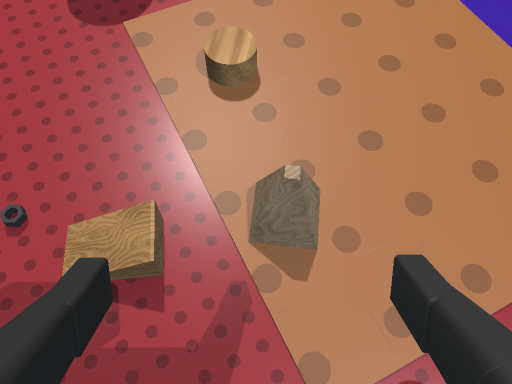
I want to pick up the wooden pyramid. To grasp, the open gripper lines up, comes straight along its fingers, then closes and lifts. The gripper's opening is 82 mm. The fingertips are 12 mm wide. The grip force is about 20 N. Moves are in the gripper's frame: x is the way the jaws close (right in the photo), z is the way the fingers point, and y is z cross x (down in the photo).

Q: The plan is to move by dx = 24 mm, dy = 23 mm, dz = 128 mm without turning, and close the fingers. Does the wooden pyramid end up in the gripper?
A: Yes

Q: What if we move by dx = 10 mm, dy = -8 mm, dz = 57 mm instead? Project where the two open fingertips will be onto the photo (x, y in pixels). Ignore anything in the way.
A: (177, 195) and (373, 194)

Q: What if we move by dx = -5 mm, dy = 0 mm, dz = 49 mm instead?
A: (136, 221) and (339, 219)

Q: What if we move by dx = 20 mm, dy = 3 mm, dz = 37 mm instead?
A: (196, 240) and (411, 238)
